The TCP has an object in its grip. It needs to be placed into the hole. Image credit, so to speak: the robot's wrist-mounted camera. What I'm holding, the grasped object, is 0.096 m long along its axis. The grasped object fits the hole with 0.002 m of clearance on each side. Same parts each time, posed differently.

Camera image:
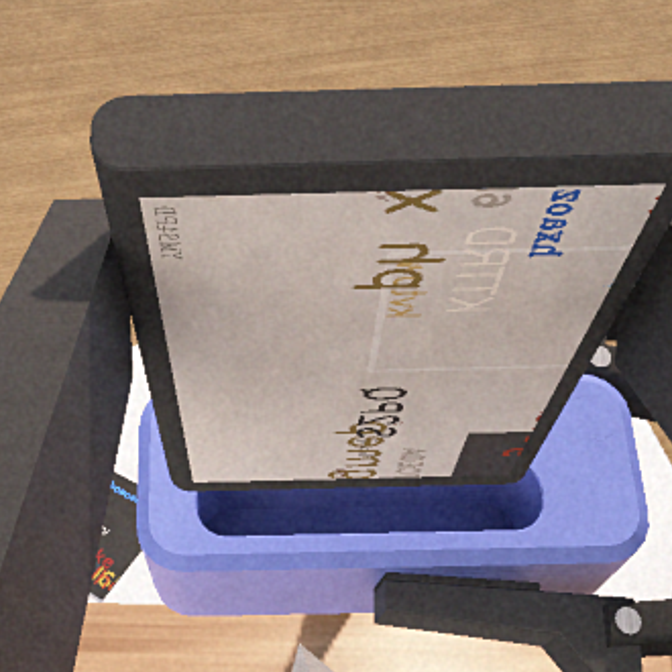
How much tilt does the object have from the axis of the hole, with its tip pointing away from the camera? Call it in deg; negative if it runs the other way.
0
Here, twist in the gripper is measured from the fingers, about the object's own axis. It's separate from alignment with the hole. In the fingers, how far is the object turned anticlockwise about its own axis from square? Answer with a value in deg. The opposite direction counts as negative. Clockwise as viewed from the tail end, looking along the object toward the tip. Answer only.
0
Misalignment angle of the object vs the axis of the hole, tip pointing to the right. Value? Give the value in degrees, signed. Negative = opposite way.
0
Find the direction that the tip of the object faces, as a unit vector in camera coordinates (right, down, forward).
[0.02, 0.49, 0.87]
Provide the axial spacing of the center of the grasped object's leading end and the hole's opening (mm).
23

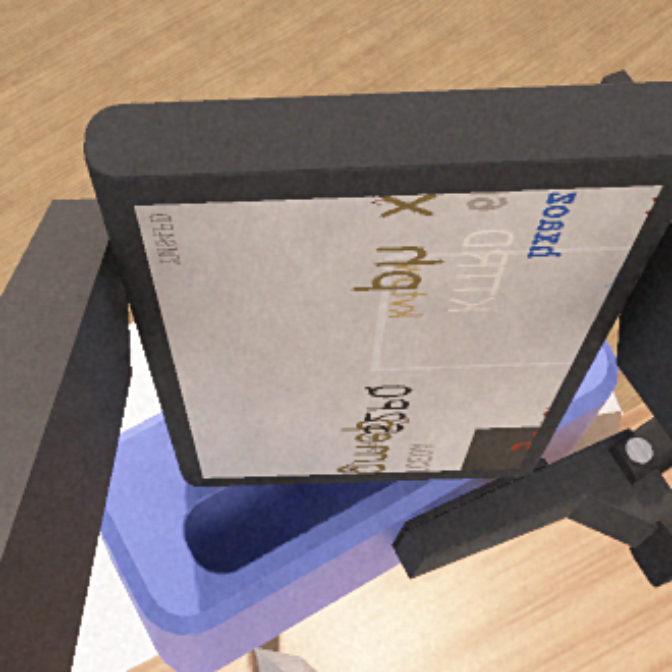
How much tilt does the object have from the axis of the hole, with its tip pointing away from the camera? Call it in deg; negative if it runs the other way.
2
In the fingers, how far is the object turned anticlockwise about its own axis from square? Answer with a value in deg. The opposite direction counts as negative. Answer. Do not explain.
0
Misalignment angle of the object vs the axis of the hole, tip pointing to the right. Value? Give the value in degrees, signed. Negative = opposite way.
2
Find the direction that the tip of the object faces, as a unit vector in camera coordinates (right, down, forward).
[0.05, 0.48, 0.88]
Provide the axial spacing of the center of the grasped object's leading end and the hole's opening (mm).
3

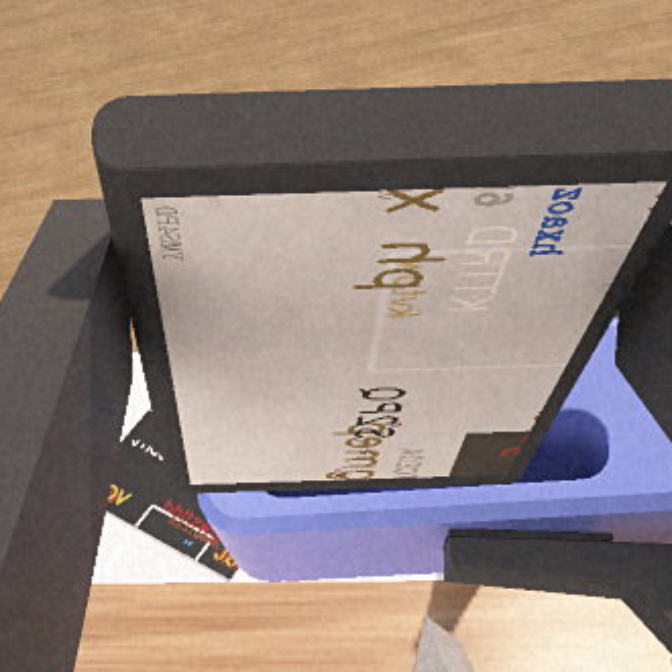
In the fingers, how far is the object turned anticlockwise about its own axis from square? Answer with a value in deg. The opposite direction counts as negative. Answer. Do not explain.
1
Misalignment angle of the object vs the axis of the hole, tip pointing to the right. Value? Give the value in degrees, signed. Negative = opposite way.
-8
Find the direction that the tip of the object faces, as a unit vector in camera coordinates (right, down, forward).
[0.02, 0.49, 0.87]
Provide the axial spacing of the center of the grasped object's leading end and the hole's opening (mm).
18

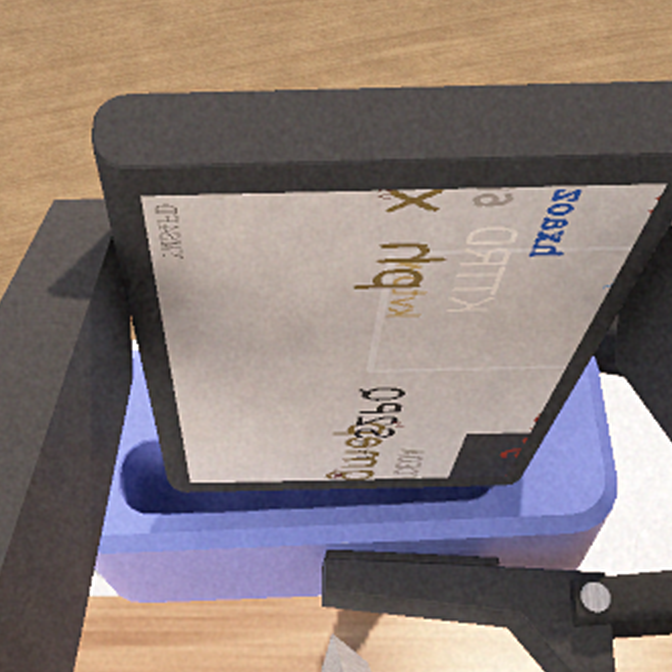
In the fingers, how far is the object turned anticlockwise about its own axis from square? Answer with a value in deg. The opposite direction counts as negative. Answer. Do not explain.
0
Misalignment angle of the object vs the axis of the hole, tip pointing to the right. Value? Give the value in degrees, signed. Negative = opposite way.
-5
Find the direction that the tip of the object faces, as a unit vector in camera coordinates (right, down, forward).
[0.02, 0.49, 0.87]
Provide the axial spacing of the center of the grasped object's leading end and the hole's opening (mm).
3

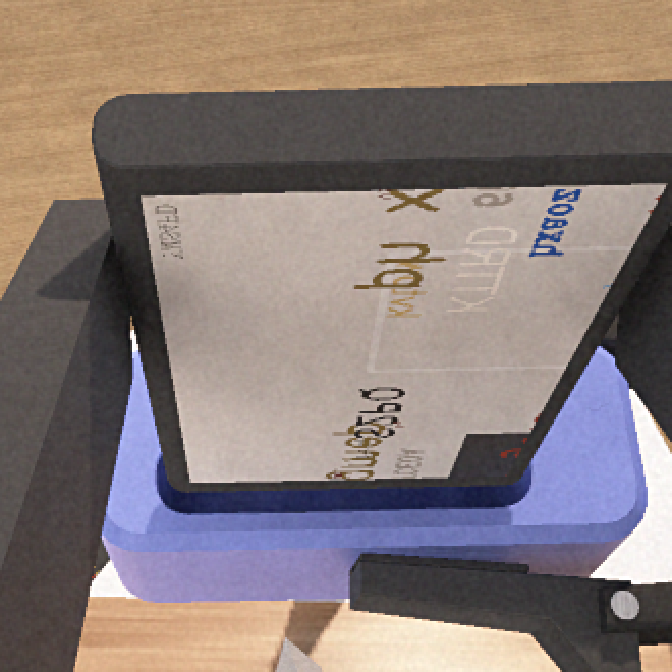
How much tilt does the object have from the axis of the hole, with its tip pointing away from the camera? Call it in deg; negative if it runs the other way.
0
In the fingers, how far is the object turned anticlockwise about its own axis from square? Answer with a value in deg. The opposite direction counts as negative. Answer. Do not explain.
0
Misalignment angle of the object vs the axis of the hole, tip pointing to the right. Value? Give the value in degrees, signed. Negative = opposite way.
0
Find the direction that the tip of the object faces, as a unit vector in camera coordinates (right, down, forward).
[0.02, 0.49, 0.87]
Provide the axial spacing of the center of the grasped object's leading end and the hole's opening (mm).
4

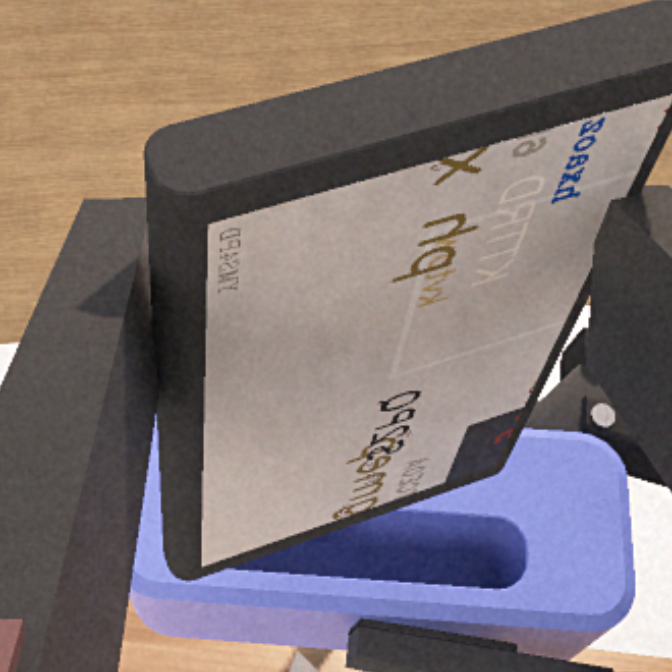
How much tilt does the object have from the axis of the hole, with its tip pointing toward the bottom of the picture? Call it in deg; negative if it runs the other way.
7
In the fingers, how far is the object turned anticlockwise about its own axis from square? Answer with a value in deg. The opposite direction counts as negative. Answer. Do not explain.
19
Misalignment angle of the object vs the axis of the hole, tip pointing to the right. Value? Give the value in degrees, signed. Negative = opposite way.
-3
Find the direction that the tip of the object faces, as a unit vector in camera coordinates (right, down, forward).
[-0.03, 0.58, 0.81]
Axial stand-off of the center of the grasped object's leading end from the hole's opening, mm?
Can't tell exactly when looking along the axis: roughly 11 to 34 mm. A side view would settle it.

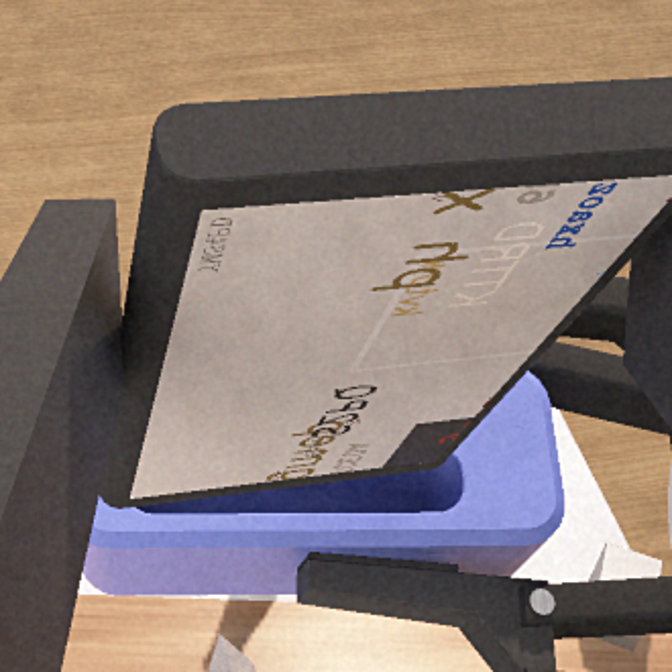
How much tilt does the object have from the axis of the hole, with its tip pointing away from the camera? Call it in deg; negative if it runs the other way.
-2
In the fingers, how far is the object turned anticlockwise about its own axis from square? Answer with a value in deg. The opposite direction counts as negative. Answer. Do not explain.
9
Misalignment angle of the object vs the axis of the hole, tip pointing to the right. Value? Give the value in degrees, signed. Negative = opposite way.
-6
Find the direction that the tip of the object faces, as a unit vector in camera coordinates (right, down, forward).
[-0.15, 0.49, 0.86]
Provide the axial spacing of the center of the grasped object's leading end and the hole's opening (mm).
26

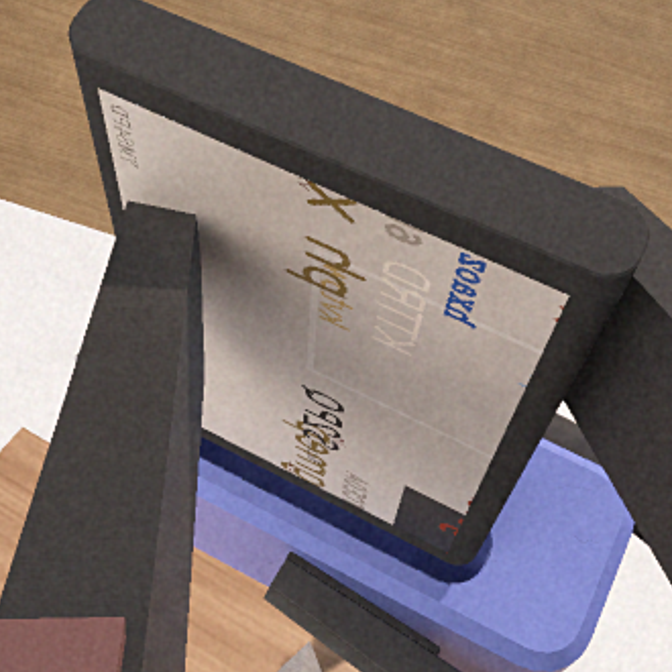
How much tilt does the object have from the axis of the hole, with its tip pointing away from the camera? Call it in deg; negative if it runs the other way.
0
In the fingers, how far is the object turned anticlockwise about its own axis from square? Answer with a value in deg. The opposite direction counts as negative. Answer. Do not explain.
-29
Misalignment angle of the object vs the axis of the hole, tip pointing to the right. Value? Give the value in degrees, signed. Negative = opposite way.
0
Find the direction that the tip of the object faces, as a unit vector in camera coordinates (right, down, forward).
[0.02, 0.50, 0.87]
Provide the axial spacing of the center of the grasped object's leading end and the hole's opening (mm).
3
